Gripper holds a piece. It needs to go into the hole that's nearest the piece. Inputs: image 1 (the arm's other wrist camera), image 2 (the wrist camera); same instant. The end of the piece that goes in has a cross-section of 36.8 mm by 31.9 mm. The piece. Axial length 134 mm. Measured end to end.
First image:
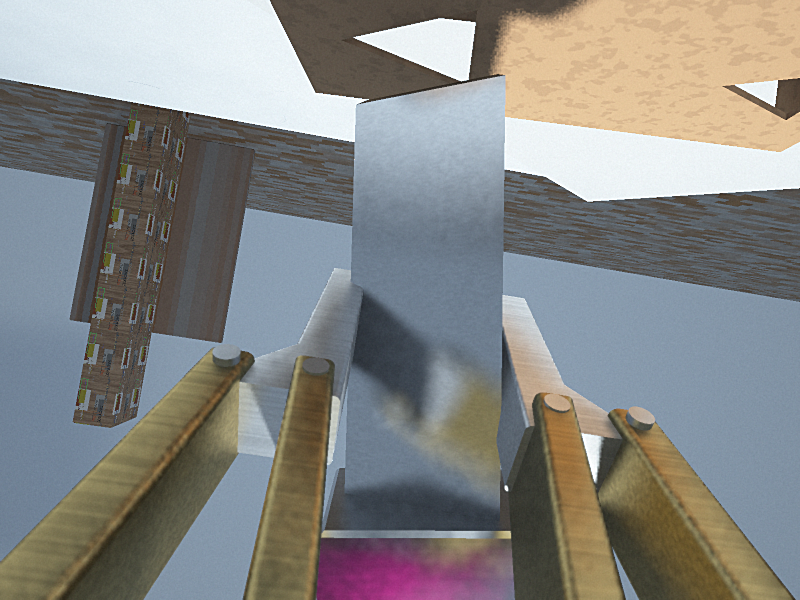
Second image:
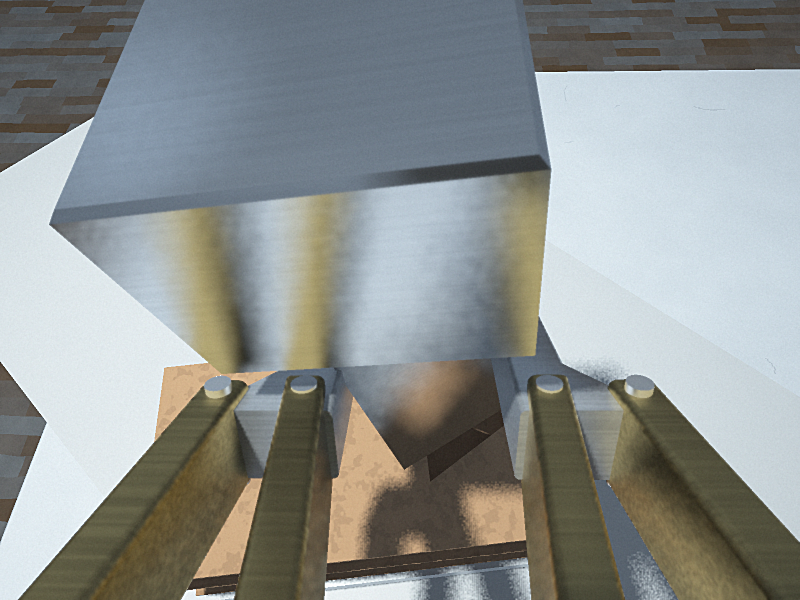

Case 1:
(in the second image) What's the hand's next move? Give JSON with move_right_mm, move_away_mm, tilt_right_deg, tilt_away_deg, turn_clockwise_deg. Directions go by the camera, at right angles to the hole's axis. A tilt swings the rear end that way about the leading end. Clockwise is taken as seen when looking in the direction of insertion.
{"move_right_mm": 5.8, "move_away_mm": 1.4, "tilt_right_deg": 7, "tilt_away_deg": 2, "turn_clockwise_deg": -7}

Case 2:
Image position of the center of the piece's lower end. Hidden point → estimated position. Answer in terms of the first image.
(443, 103)

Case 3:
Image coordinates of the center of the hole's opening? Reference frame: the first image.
(427, 50)

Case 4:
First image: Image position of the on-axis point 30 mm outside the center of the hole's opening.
(408, 170)

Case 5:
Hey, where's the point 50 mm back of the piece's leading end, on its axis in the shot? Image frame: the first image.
(439, 309)

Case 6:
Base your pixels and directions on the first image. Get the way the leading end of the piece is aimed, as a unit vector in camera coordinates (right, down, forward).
[0.02, -1.00, 0.06]

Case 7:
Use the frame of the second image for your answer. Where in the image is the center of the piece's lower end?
(437, 411)

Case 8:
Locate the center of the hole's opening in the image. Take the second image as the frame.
(454, 422)

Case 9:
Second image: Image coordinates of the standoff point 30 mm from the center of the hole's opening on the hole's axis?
(458, 389)

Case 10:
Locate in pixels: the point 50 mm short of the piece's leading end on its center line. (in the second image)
(414, 344)

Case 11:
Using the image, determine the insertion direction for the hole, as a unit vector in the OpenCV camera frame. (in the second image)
[0.04, 0.52, 0.85]

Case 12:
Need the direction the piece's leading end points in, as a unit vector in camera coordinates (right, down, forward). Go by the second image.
[0.17, 0.50, 0.85]

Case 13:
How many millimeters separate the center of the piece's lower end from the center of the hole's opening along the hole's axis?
12.7 mm

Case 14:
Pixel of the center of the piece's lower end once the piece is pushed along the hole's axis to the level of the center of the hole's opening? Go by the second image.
(437, 424)

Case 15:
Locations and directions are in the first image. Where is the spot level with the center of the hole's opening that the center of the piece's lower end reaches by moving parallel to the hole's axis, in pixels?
(451, 53)
